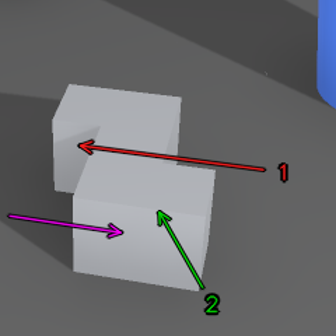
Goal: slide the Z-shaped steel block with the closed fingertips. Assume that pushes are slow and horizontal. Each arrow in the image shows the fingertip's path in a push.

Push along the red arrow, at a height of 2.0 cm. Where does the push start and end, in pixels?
From (263, 169) to (80, 145)

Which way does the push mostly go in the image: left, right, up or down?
left

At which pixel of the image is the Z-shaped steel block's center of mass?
(129, 180)

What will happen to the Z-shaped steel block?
It slides, and turns counterclockwise by about 40° (seen from above).
